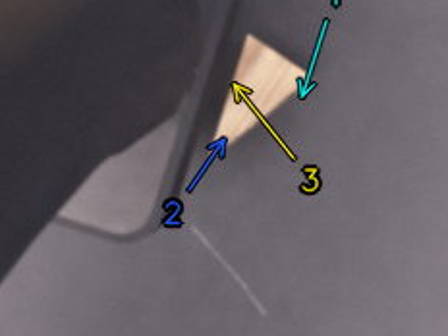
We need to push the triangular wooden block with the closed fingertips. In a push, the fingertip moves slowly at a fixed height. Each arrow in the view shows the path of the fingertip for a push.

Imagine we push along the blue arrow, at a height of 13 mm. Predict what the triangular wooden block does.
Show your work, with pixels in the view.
The push goes from (188, 190) to (224, 139).
In the view, it goes mostly up.
The center of mass is at (257, 91).
The push's line passes through the center of mass.
Pushing up, through the center of mass, slides it with almost no turn.
Answer: It slides along with almost no turn.
